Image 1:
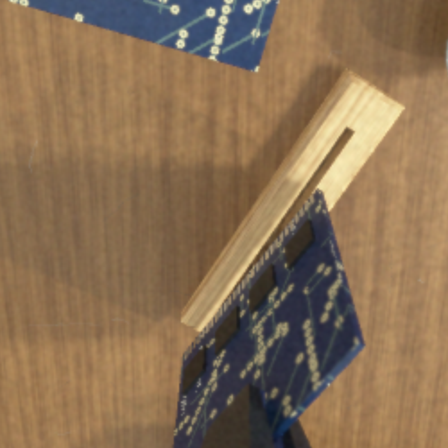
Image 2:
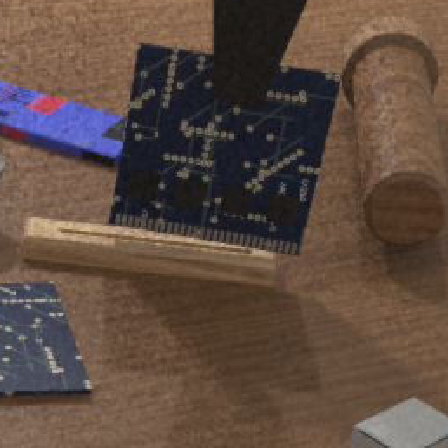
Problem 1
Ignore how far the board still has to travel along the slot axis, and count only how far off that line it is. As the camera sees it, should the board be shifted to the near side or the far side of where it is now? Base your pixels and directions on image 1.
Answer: the near side
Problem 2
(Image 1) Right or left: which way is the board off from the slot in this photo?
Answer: It's off to the left.
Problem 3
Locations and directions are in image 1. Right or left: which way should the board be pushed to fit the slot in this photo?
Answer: It should be pushed to the right.
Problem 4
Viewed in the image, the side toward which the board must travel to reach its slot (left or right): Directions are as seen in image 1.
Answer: Right
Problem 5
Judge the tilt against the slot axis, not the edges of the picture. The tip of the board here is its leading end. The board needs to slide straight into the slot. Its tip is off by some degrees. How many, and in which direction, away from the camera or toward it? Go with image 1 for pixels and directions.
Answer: 4 degrees, toward the camera.
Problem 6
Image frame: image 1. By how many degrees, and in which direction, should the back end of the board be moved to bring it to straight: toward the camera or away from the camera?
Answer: 4°, toward the camera
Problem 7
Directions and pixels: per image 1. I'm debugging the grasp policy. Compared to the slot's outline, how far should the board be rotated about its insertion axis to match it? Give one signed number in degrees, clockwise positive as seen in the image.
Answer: -3°
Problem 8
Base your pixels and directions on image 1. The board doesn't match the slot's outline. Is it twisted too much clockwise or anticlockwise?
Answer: clockwise
